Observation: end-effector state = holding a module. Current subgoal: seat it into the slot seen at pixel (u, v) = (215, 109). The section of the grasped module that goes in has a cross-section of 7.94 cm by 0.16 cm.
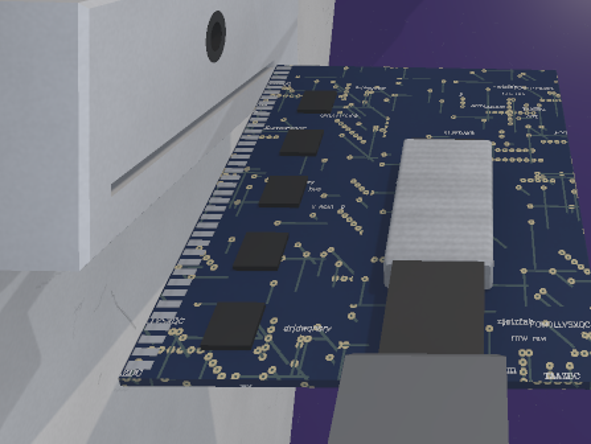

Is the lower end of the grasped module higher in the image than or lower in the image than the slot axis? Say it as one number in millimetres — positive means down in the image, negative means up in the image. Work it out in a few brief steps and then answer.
Leading end at (219, 181), slot at (215, 109)
Gap along the axis ≈ 3.5 mm
Pushed straight in, it lands at (201, 181)
Its miss has a component of 73.0 px down in the image
Scale that way ≈ 5.28 px/mm
Offset = 73.0 / 5.28 = 13.8 mm
So: +13.8
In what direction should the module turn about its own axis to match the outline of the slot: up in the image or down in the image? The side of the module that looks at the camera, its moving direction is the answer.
up
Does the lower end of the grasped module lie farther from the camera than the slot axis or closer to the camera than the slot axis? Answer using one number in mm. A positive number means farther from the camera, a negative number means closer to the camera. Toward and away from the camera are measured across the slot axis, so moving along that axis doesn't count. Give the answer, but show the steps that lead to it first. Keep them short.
Leading end at (219, 181), slot at (215, 109)
Gap along the axis ≈ 3.5 mm
Pushed straight in, it lands at (201, 181)
Its miss has a component of 5.0 px closer to the camera
Scale that way ≈ 1.85 px/mm
Offset = 5.0 / 1.85 = 2.7 mm
So: -2.7
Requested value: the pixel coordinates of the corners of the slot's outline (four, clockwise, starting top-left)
(116, 180), (272, 61), (272, 68), (116, 193)
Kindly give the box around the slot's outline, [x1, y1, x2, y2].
[116, 61, 272, 193]
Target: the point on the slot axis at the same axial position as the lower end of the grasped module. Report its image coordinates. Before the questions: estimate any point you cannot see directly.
(232, 109)
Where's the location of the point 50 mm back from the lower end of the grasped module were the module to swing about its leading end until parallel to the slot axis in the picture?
(475, 185)
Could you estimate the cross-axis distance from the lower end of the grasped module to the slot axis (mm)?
14.1 mm
